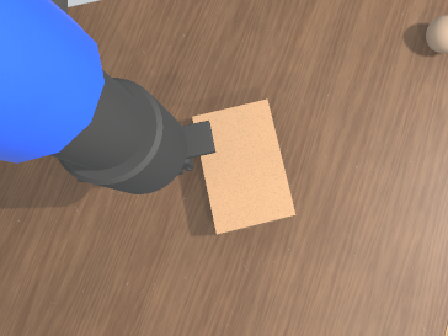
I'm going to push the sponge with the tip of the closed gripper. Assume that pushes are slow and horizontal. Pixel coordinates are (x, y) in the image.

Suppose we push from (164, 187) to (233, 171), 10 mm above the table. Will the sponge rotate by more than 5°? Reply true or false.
false
